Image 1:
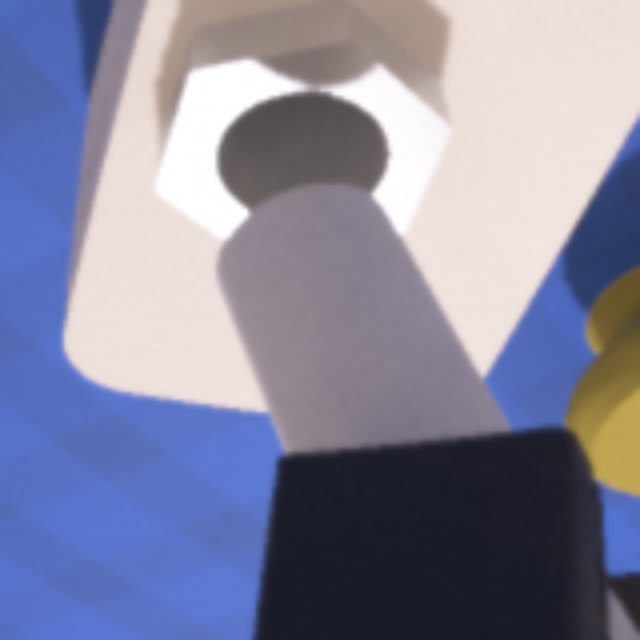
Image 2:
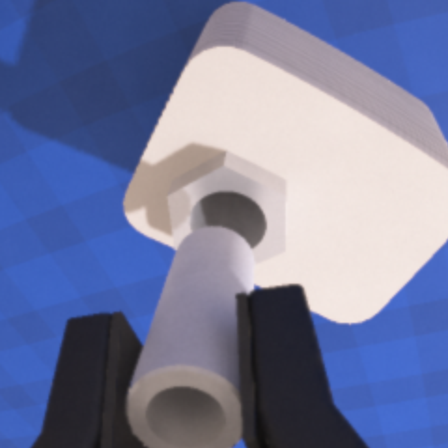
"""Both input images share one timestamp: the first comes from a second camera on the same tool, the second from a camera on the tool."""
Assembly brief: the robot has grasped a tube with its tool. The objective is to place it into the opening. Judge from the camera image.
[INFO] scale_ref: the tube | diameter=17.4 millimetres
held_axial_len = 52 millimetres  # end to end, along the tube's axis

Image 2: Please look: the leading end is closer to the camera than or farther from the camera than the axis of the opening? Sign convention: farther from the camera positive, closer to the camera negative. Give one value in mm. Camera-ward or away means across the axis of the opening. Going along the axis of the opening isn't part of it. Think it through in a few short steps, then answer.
Image 2: leading end at [214, 263], opening at [227, 224]
Image 1: leading end at [305, 254], opening at [302, 160]
Let g be the gap along the axis, d the offset away from image 2's camera, and s the offset to the right in image 2
s ≈ -1.5 mm
In image 2 it looks 9.0 mm out along the axis: 0.57 g + 0.82 d + 0.01 s = 9.0
In image 1 it looks -0.5 mm across the axis (right is positive): -1.0 d - 0.03 s = -0.5
Solving: g = 15.0 mm, d = 0.5 mm
So: 0.5
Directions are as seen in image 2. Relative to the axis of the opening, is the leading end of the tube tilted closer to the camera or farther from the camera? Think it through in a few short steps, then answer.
If it were straight, the tube would be seen about 39° from end-on
It's seen about 25° from end-on
Its tail end leans 39 - 25 = 14° closer to the camera, so its leading end points farther from the camera
So: farther
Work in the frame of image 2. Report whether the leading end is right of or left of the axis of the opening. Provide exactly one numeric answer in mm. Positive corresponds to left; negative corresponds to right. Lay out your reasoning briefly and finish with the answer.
Leading end at [214, 263], opening at [227, 224]
Gap along the axis ≈ 14.9 mm
Pushed straight in, it lands at [221, 224]
Its miss has a component of 6.4 px left
Scale that way ≈ 4.23 px/mm
Offset = 6.4 / 4.23 = 1.5 mm
So: 1.5
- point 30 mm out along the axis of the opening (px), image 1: [326, 392]
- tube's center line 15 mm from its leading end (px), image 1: [362, 373]
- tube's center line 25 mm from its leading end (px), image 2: [203, 320]
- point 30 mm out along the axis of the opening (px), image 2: [213, 310]
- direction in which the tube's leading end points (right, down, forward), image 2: [0.11, -0.55, 0.83]
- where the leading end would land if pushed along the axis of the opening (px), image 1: [296, 149]
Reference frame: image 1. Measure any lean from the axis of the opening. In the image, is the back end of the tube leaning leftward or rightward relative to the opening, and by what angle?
Rightward, 14°
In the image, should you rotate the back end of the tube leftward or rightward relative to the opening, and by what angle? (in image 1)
Leftward, 14°
